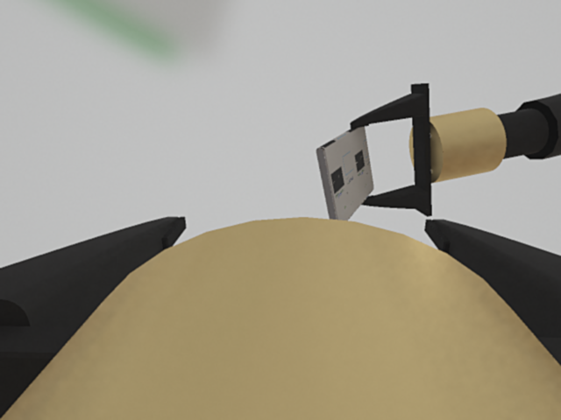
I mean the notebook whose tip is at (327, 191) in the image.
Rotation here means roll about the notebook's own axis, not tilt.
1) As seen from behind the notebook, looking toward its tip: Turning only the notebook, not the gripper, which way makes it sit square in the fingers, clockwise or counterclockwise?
counterclockwise

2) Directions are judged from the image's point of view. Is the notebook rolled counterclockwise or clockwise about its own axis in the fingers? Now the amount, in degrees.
counterclockwise, 4°

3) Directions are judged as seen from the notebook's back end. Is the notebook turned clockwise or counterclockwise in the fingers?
clockwise
